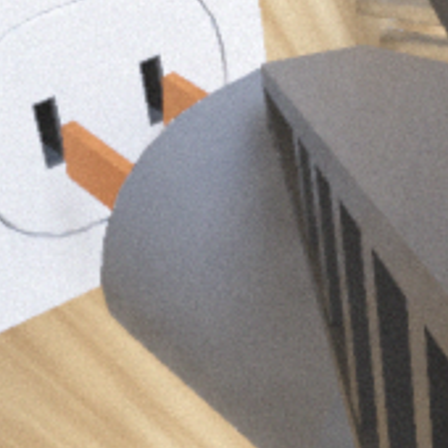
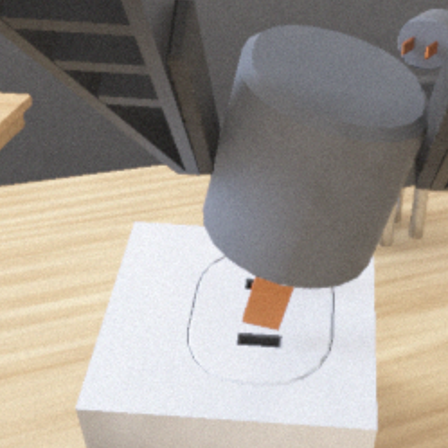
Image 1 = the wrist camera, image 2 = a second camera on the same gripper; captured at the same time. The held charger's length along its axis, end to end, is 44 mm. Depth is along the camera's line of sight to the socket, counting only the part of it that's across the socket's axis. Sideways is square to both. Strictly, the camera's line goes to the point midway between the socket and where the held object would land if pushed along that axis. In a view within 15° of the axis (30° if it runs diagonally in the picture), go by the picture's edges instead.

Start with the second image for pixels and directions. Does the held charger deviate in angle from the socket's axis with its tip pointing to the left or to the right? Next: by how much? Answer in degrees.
left, 14 degrees
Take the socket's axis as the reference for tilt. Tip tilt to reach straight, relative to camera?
6° away from the camera.
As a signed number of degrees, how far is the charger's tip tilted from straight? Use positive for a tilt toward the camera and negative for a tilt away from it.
+6°
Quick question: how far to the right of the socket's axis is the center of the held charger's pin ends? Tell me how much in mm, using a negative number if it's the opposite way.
0
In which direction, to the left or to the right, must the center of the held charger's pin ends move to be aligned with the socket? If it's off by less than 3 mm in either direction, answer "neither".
neither
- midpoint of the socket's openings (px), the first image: (103, 111)
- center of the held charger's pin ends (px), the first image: (118, 121)
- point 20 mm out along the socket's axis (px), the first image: (210, 172)
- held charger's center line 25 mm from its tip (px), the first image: (293, 245)
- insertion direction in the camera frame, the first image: [-0.46, -0.35, 0.82]
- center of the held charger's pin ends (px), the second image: (262, 299)
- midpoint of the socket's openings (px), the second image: (262, 311)
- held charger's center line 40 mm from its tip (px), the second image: (330, 98)
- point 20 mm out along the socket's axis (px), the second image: (263, 228)
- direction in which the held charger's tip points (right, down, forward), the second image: [-0.27, 0.77, 0.57]
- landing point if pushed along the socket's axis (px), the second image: (262, 312)
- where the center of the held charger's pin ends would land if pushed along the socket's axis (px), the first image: (102, 112)
